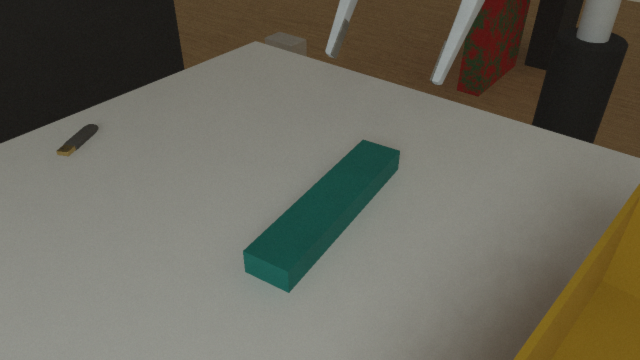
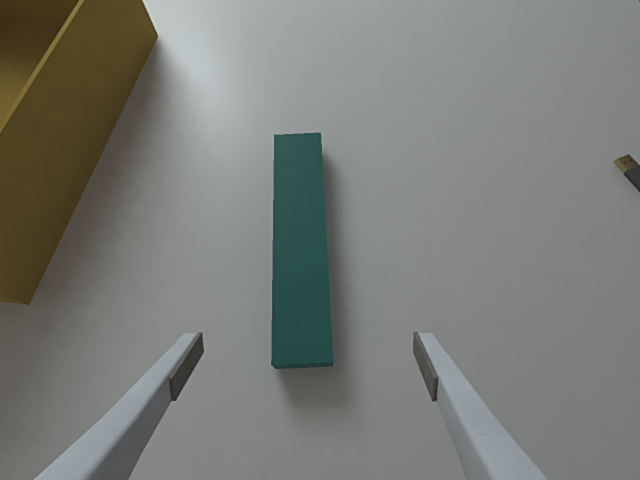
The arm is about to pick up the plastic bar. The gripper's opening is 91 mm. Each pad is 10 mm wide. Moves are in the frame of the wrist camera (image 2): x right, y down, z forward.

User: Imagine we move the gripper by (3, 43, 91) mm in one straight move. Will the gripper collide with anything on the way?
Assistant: Yes.

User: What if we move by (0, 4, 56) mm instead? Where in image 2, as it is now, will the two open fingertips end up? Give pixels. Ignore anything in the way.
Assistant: (232, 323) and (389, 322)

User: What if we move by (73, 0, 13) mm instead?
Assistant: (367, 334) and (563, 334)

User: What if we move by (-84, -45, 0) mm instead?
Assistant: (10, 239) and (217, 237)
